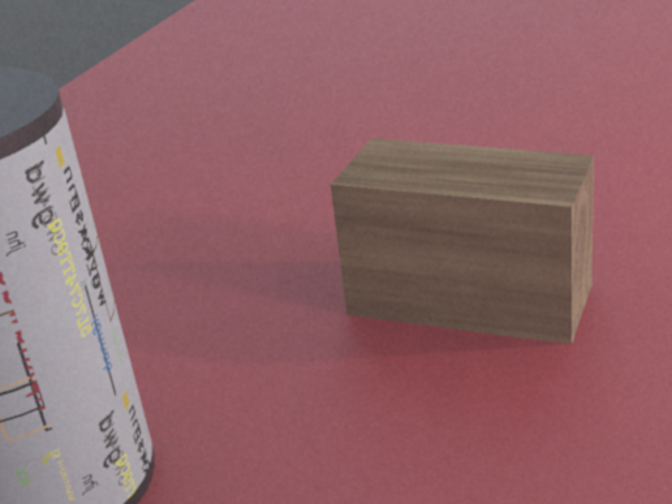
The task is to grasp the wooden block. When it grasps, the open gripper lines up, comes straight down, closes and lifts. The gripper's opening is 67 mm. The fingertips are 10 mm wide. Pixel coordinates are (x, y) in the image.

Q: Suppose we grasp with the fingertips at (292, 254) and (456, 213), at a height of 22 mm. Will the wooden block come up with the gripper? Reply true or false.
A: false
